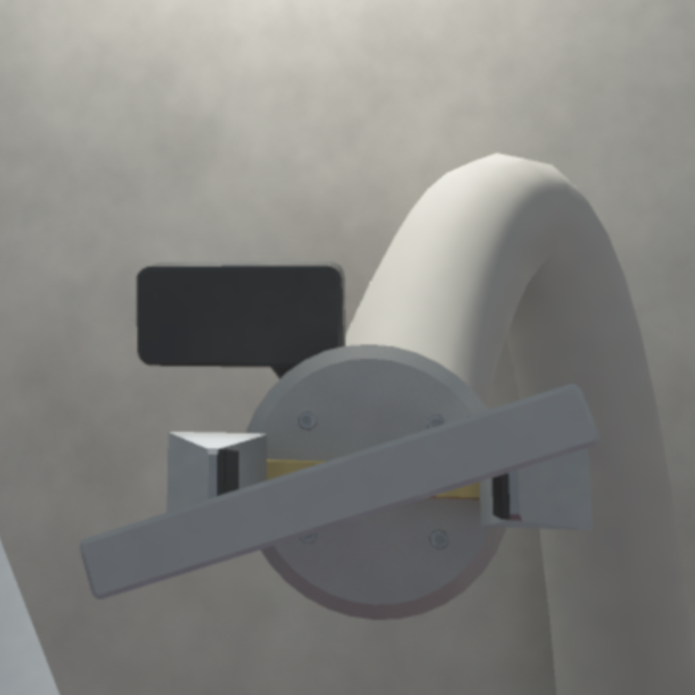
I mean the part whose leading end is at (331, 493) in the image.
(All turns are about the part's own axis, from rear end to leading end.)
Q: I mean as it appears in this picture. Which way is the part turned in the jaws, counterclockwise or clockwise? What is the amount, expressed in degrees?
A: Counterclockwise, 19°
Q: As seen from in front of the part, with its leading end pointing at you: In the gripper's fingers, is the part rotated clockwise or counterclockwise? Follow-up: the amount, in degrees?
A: Counterclockwise, 19°
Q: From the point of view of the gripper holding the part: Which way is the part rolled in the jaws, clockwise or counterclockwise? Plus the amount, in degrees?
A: Clockwise, 19°
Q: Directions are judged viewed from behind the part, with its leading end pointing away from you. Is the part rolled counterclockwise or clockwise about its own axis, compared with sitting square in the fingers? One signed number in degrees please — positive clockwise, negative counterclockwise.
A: 19
